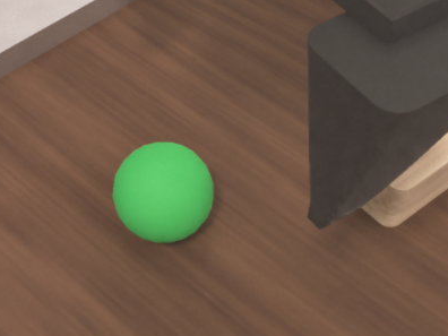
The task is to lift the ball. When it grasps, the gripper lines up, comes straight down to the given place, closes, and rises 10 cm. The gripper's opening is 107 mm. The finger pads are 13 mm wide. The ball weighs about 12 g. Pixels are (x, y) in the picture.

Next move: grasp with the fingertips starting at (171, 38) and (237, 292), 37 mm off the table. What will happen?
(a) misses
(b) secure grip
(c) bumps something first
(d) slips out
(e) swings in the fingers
a
